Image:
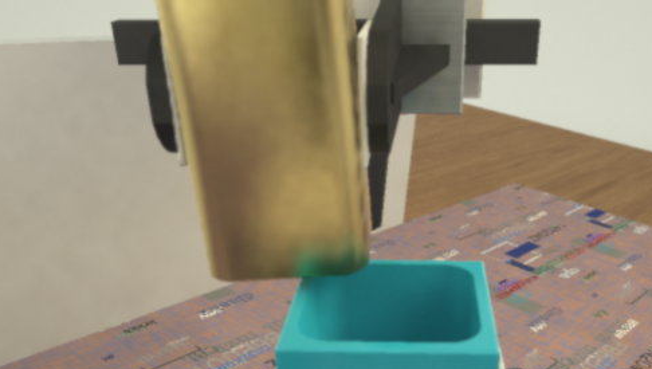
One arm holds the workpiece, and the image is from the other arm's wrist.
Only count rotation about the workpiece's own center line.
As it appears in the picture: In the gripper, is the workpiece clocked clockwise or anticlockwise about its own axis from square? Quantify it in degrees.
3° anticlockwise

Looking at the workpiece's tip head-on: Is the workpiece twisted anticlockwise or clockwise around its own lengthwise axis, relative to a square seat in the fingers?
clockwise
